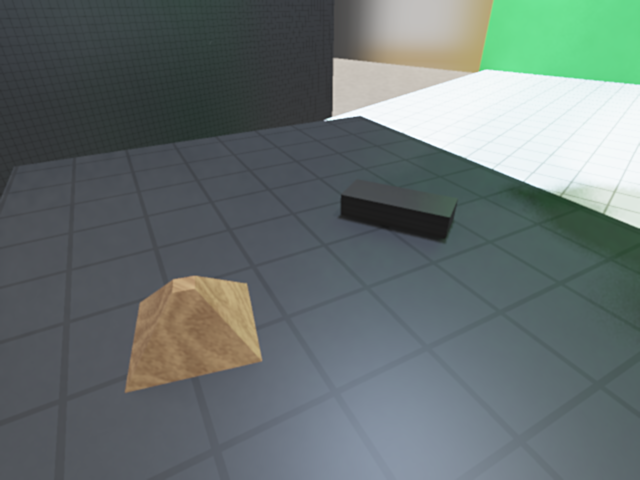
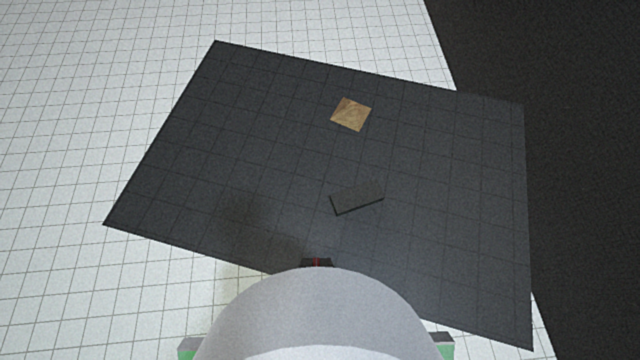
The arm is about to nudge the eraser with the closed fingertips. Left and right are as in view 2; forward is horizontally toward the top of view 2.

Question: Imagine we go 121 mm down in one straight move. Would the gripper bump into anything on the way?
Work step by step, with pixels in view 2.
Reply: Path of the gripper's tip: (316, 261) to (316, 274)
Height above the table: 113 mm to -9 mm
After 112 mm, a finger hits the table at (317, 275).
Answer: Yes.
